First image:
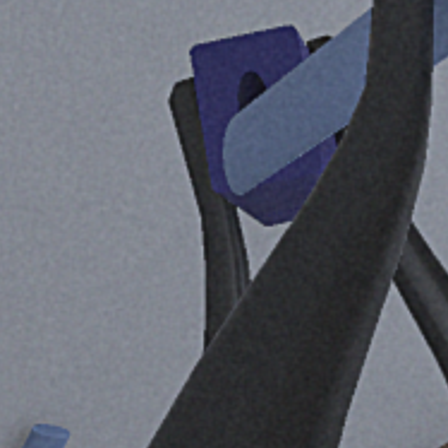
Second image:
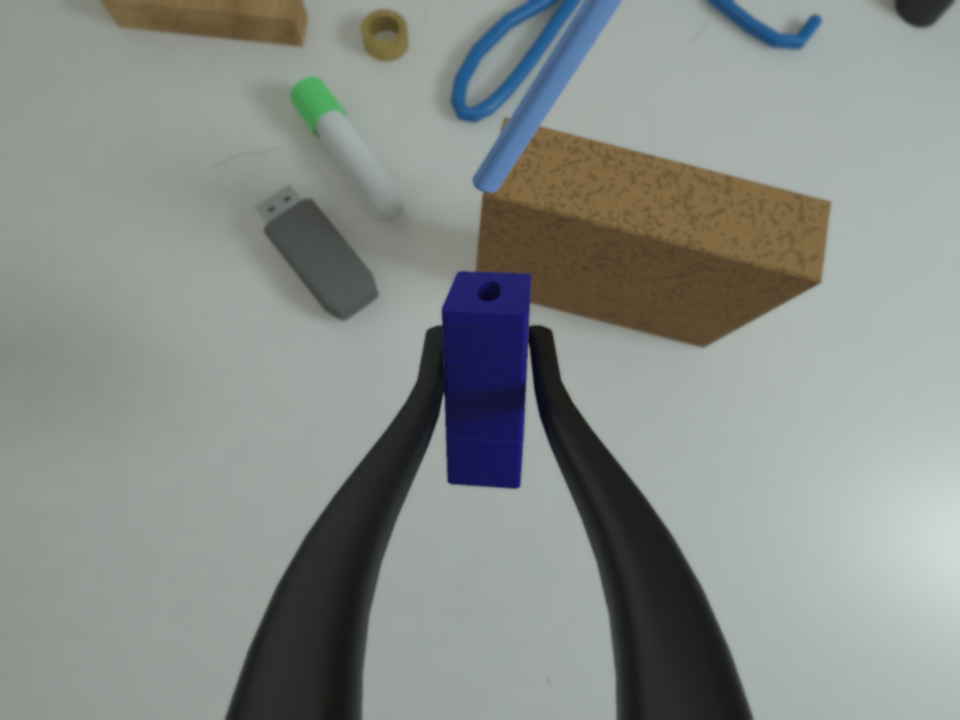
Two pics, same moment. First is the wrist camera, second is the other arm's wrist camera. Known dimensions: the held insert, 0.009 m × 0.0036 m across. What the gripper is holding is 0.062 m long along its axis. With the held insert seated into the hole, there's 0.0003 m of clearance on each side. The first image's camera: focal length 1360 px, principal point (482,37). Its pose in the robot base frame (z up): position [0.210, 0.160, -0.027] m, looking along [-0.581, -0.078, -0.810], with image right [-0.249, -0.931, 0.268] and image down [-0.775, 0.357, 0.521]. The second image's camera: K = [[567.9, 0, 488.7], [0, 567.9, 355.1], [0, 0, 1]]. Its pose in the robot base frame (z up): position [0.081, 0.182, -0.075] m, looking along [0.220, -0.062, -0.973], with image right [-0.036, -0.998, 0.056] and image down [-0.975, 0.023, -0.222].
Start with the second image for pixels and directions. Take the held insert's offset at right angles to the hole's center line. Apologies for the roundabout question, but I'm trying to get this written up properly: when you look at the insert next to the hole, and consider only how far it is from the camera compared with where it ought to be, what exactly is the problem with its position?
It's too close to the camera
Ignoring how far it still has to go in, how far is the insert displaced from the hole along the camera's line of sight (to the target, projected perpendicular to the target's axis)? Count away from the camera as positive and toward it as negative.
-9.4 mm
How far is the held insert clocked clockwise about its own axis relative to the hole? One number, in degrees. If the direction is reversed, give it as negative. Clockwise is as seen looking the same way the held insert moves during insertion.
10
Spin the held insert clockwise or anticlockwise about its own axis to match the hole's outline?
Anticlockwise
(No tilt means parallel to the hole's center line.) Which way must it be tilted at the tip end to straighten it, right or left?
right
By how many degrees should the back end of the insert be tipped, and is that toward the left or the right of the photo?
33°, toward the left.
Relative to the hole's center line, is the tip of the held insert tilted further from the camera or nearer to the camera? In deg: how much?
2° further
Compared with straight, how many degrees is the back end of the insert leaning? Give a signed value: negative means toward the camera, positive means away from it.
-2°
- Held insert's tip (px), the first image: (237,155)
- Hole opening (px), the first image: (255,107)
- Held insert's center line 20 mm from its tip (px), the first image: (314,99)
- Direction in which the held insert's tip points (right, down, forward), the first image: [-0.51, 0.34, 0.79]
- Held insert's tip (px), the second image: (483,186)
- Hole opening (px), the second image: (489,291)
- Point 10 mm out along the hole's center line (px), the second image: (490,232)
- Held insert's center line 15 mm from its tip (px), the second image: (547,87)
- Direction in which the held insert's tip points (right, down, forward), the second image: [-0.55, 0.72, 0.42]
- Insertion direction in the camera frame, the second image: [-0.01, 0.89, 0.46]
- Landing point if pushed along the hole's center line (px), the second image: (483,312)
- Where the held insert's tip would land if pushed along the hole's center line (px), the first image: (267,182)
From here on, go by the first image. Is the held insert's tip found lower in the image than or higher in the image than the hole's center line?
Lower
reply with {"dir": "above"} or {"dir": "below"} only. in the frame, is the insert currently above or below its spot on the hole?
{"dir": "below"}
